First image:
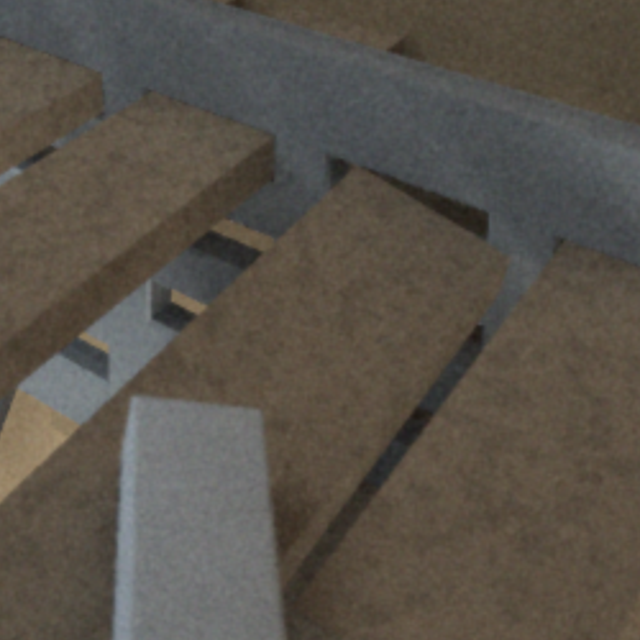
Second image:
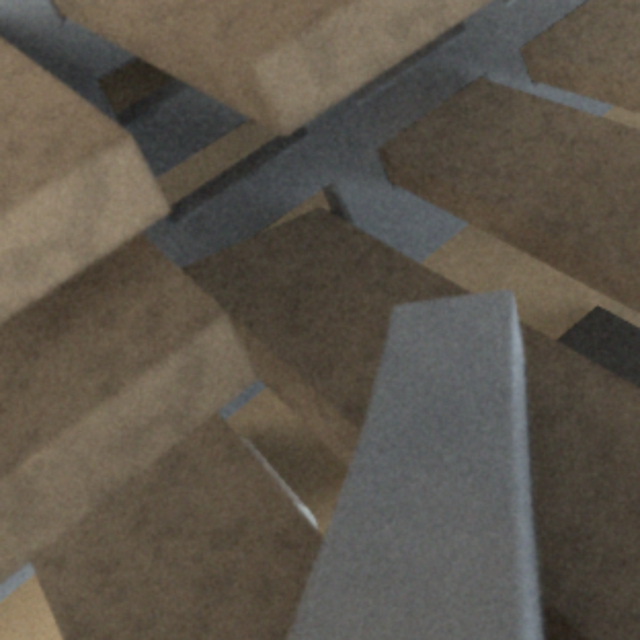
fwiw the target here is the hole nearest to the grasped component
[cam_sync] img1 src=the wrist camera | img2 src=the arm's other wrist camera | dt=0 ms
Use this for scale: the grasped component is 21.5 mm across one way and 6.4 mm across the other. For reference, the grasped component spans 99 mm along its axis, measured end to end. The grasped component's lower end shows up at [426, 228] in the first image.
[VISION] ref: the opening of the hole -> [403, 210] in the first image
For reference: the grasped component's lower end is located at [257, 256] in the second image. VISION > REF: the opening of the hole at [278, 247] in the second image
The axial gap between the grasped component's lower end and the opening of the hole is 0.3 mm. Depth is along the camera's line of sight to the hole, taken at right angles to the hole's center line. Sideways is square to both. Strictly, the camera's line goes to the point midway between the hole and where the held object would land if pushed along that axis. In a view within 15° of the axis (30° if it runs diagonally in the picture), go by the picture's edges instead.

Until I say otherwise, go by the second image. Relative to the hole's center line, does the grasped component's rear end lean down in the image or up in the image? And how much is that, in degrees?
up, 1 degree

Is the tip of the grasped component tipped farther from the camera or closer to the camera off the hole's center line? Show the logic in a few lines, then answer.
If it were straight, the grasped component would be seen about 33° from end-on
It's seen about 31° from end-on
Its rear end leans 33 - 31 = 2° closer to the camera, so its tip points farther from the camera
Answer: farther

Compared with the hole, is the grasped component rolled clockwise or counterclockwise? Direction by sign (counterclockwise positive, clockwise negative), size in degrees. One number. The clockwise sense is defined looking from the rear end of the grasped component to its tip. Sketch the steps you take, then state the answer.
Across its tip, its midline runs from [184, 289] to [324, 225]
Matched to the hole, that would run from [190, 304] to [319, 211]
So it's rolled about 13° clockwise
Answer: -13

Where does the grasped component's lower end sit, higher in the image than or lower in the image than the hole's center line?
lower

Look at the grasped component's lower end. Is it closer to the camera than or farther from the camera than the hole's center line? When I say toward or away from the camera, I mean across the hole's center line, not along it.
closer

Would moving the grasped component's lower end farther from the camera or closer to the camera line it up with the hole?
farther
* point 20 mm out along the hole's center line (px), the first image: [323, 290]
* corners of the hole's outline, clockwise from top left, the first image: [328, 158], [487, 215], [484, 266], [327, 205]
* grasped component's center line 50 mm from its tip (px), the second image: [463, 408]
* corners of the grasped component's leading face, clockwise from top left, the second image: [179, 267], [320, 206], [328, 245], [189, 310]
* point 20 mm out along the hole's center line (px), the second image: [348, 299]
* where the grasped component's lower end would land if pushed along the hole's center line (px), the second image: [256, 255]
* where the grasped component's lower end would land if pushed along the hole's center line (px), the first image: [427, 226]
